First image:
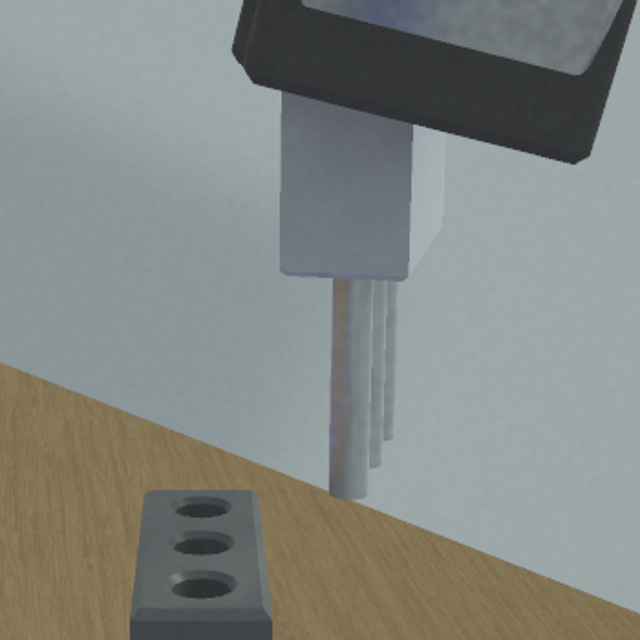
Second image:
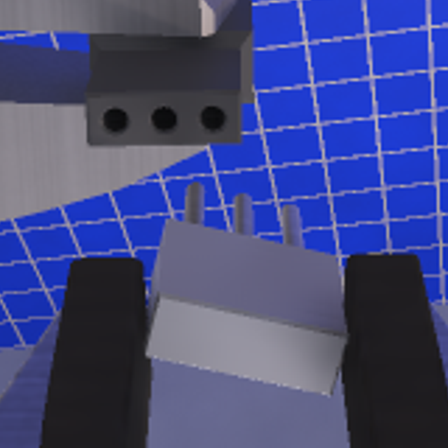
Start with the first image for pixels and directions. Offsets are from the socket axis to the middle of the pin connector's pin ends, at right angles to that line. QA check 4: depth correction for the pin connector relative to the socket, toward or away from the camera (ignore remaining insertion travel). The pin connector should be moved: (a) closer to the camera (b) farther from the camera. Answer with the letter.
a

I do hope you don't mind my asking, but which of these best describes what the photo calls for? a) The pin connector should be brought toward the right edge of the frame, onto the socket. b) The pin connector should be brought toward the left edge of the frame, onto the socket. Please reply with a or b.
b
